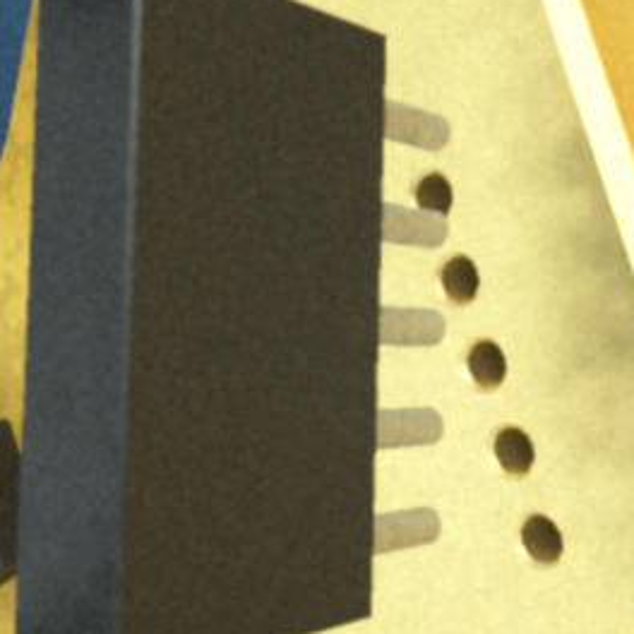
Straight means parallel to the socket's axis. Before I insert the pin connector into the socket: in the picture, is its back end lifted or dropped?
Lifted

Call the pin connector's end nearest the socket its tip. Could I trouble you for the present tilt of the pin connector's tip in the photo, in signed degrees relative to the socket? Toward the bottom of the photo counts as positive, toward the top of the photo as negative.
+6°

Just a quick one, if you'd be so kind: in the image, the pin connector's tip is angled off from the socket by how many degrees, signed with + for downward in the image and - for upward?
+6°

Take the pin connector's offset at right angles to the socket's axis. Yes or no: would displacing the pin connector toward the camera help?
No

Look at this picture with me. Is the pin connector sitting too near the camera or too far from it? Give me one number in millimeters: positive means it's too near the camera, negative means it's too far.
+2.5 mm

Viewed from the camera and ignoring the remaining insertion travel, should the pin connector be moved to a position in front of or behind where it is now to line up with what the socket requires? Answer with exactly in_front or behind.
behind

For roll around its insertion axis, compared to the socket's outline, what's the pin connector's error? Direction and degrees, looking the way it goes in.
Clockwise 18°

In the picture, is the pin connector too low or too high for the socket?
It's too high in the picture.

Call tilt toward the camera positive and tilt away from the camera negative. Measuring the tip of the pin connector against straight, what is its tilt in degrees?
-5°

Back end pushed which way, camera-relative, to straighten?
Away from the camera.

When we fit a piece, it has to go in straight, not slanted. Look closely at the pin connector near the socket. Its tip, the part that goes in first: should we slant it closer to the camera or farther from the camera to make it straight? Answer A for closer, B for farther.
A
